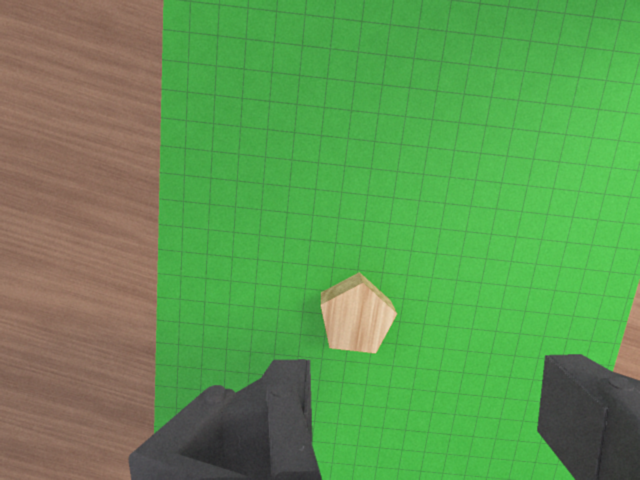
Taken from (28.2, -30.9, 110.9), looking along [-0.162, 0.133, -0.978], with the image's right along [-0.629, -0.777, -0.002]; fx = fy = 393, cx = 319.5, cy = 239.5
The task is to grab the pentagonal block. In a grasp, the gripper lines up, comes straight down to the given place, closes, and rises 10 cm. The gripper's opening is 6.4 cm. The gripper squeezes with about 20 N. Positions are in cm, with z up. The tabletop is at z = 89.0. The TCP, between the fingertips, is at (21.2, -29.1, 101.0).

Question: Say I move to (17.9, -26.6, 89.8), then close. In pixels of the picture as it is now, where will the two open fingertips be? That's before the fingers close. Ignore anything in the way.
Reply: (318, 345) and (429, 343)

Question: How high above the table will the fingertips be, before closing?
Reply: 0.8 cm

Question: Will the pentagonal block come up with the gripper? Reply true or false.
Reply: true
